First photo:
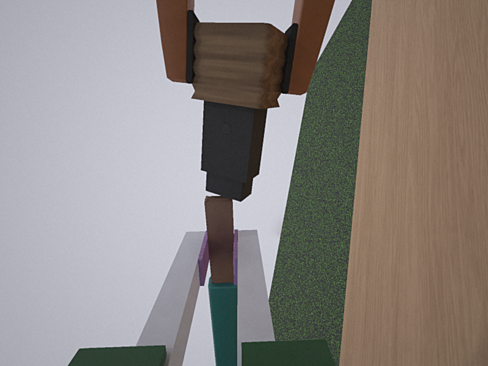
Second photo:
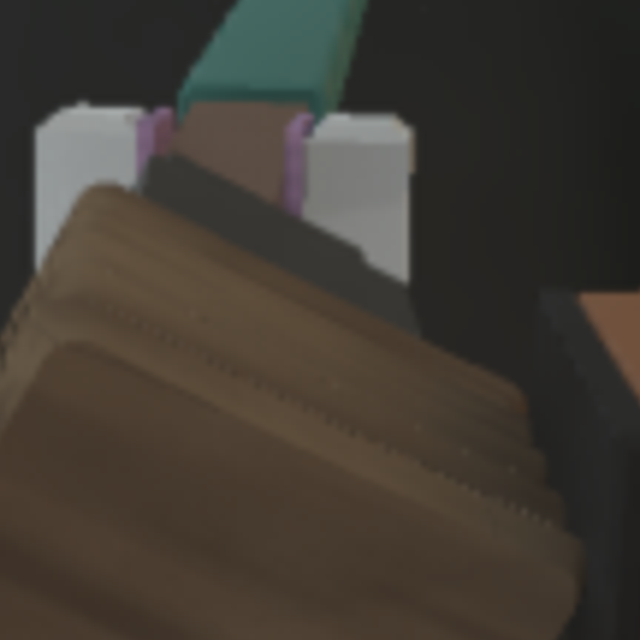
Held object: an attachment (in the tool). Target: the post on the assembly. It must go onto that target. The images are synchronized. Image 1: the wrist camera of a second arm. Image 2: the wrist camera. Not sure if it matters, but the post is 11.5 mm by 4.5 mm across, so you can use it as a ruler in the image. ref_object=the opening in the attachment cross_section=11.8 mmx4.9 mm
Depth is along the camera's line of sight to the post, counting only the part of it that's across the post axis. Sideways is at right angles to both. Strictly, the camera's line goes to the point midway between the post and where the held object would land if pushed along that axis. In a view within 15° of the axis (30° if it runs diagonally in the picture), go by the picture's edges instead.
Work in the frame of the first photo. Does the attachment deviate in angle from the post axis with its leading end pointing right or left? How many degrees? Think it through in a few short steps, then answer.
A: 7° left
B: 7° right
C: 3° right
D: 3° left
Leading end at (228, 192)
50 mm back along its center line: (239, 61)
If it were straight, that would be at (222, 60)
The difference has a component of 17.6 px right
At about 2.92 px/mm, that's 17.6 / 2.92 = 6.0 mm
Its back end leans asin(6.0 / 50) = 7° that way, so its leading end points left
Answer: A
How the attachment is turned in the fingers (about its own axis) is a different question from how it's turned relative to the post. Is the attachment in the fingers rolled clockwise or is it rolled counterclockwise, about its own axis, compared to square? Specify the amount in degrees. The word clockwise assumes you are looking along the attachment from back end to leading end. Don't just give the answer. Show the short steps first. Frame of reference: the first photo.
Across its leading end, its midline runs from (211, 187) to (246, 198)
Square in the fingers, that would run from (208, 190) to (248, 194)
So it's rolled about 28° clockwise
Answer: 28° clockwise
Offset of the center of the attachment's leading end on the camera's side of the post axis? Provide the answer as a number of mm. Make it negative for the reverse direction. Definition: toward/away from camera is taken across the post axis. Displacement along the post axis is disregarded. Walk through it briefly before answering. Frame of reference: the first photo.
The first photo: leading end at (228, 192), post at (218, 197)
The second photo: leading end at (237, 256), post at (186, 266)
Let g be the gap along the axis, d the offset away from the first photo's camera, and s the offset to the right in the first photo
s ≈ 4.2 mm
In the first photo it looks 1.6 mm out along the axis: 0.88 g + 0.47 d - 0.01 s = 1.6
In the second photo it looks -2.3 mm out along the axis: 0.35 g - 0.83 d - 0.44 s = -2.3
Solving: g = 1.3 mm, d = 1.1 mm
Answer: -1.1
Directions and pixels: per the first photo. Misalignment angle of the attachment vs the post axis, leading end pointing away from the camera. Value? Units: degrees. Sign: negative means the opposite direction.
-2
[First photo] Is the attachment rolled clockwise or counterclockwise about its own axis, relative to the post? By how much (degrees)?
28° clockwise
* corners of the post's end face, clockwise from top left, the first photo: (205, 195), (232, 194), (231, 199), (204, 199)
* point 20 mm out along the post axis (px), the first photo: (215, 150)
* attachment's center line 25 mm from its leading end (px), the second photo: (237, 365)
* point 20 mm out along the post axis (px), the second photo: (141, 362)
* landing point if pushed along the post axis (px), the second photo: (239, 251)
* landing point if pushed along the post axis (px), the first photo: (228, 195)
